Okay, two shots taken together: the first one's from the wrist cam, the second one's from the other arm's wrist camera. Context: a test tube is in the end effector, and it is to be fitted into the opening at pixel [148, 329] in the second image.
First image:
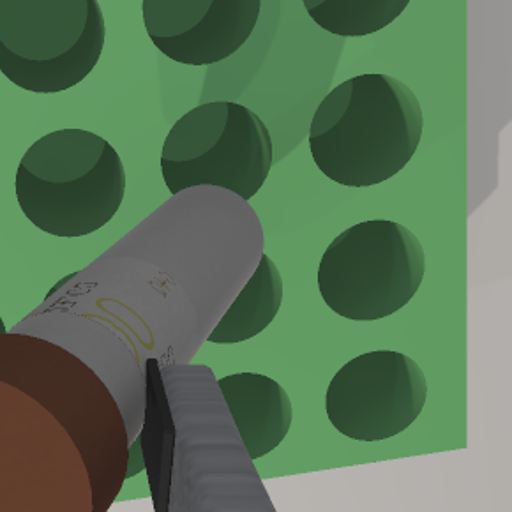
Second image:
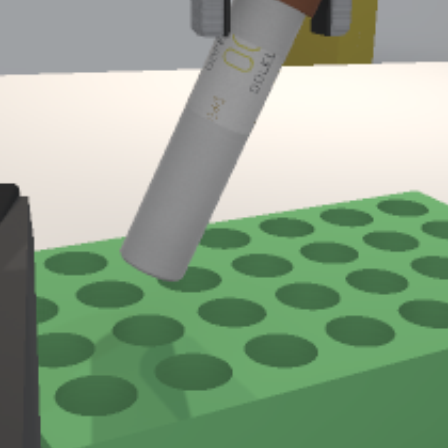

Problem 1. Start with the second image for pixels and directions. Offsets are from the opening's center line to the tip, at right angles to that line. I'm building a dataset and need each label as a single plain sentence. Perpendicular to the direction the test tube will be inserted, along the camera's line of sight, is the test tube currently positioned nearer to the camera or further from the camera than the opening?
It is positioned further from the camera.

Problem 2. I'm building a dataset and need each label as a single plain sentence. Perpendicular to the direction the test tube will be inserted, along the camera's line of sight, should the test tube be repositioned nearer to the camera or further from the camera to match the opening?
It should be repositioned nearer to the camera.

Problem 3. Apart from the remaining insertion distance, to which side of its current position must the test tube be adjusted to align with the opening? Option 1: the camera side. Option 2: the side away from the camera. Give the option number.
1

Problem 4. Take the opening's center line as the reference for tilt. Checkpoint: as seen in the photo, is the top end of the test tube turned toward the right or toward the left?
right

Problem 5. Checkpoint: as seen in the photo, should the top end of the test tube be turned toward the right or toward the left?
left

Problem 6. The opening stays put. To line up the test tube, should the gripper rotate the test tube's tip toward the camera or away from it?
Rotate the tip 6° away from the camera.

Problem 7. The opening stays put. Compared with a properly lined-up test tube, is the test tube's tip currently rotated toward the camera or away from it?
The tip is rotated 6° toward the camera.

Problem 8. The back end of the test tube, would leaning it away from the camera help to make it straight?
No
